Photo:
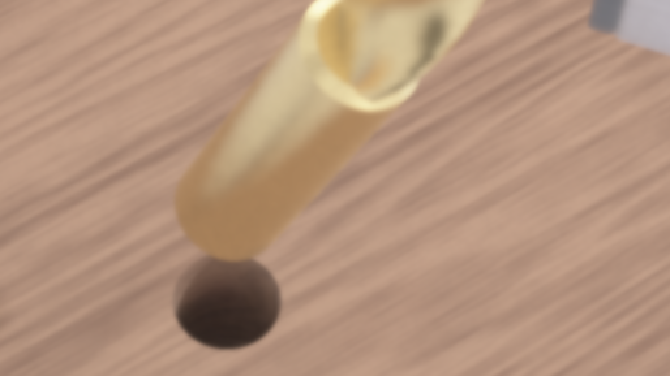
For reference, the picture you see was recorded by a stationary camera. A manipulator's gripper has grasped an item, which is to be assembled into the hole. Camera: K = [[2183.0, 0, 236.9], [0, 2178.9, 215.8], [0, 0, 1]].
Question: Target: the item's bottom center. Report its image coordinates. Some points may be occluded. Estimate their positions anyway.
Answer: (224, 212)
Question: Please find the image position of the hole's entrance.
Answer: (226, 300)
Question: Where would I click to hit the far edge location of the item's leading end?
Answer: (226, 171)
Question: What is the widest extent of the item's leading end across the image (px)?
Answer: 90 px
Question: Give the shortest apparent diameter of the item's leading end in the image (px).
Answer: 78 px
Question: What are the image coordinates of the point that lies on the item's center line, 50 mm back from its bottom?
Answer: (394, 10)
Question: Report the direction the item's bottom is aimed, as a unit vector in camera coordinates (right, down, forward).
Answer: [-0.32, 0.37, 0.87]
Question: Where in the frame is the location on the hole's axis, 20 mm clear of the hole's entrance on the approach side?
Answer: (227, 220)
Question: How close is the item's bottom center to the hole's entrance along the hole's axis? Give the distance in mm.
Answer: 18.6 mm
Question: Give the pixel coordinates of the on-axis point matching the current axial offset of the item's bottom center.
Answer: (227, 226)
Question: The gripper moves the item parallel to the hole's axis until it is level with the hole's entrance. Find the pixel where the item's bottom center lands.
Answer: (224, 287)
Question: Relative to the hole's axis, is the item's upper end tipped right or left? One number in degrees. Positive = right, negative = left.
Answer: 18
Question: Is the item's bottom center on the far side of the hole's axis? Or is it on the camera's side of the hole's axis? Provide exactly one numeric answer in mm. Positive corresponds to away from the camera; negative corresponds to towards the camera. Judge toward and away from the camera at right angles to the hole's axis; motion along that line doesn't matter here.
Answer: 1.8
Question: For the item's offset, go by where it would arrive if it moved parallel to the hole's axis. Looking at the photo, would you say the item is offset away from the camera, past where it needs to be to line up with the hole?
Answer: Yes
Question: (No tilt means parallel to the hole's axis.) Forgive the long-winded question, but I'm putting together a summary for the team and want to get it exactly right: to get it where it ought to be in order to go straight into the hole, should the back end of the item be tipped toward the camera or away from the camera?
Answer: Away
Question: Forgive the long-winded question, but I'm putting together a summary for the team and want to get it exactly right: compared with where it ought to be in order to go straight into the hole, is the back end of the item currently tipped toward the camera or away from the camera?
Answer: Toward
